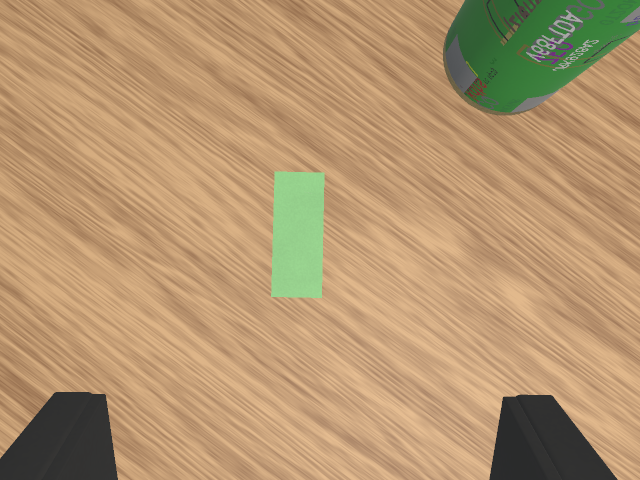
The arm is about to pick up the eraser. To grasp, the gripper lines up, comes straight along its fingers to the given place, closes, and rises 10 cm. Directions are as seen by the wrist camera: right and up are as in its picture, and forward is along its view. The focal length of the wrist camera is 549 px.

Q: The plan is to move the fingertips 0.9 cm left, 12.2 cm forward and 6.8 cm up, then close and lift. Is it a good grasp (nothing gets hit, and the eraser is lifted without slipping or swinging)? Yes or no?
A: No
